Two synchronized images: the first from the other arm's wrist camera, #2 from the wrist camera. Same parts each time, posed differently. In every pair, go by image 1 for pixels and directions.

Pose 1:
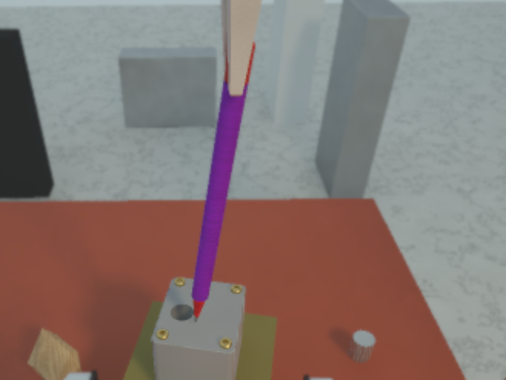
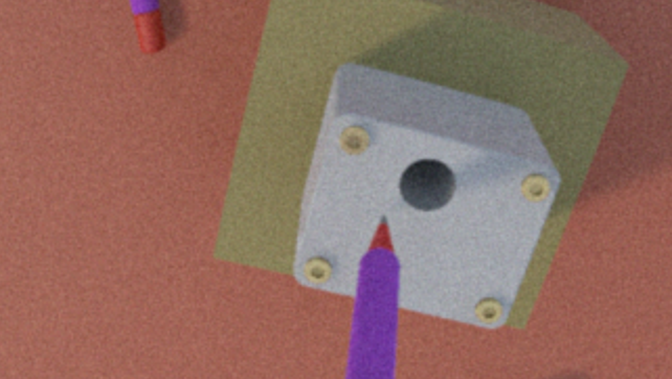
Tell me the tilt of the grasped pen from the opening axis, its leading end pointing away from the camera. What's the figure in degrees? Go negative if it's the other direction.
4

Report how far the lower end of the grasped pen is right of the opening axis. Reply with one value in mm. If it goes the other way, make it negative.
7.2
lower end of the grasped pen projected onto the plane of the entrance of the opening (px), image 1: (195, 324)
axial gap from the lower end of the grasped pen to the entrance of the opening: 2.0 mm

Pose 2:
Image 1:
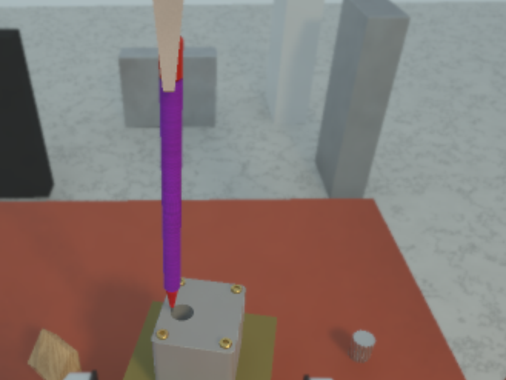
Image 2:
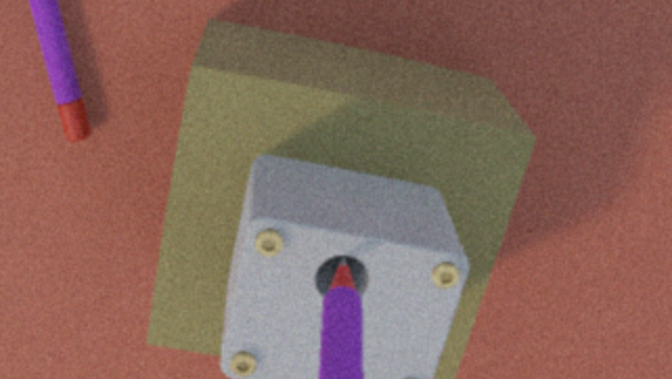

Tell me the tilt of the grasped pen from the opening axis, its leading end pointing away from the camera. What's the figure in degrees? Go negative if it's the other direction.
4

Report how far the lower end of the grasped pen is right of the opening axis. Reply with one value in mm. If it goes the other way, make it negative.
-5.5
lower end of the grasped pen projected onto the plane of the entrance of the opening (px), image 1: (172, 312)
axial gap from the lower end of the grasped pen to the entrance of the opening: 0.2 mm

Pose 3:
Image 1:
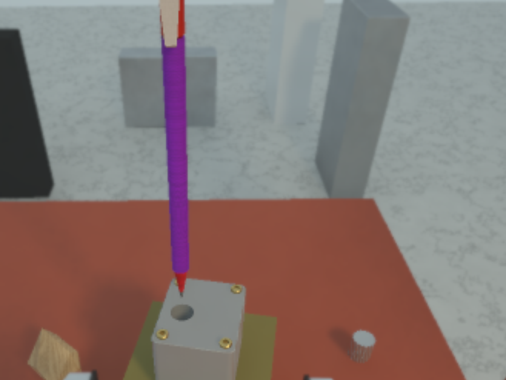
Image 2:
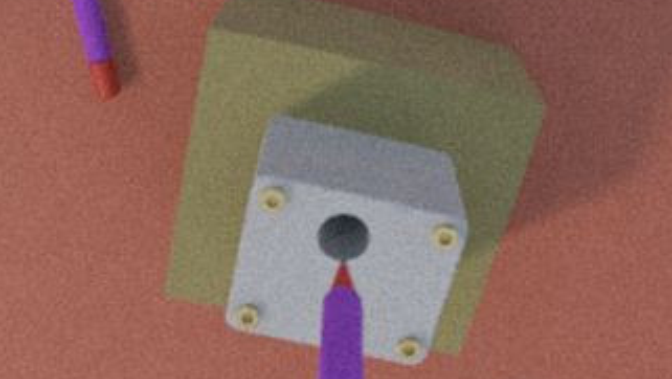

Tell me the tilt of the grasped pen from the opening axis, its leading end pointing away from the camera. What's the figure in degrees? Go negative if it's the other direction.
0

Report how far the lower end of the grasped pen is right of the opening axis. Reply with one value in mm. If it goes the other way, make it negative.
0.0
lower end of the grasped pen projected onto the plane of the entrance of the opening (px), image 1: (182, 312)
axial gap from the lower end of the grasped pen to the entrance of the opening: 11.1 mm

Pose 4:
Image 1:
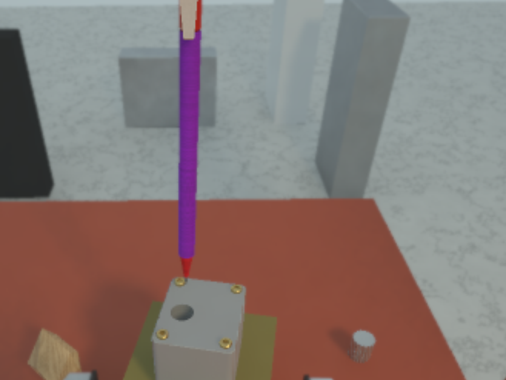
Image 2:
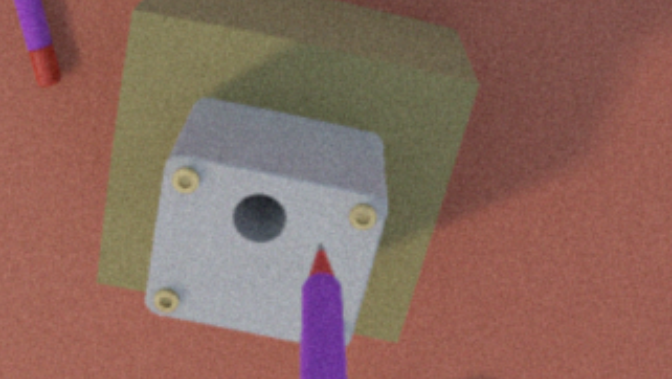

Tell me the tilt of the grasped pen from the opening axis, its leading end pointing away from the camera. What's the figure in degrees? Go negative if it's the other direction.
-2

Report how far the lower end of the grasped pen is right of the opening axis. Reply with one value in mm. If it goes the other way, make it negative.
2.6
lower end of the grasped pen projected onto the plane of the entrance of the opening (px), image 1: (186, 294)
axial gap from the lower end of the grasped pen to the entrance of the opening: 8.1 mm
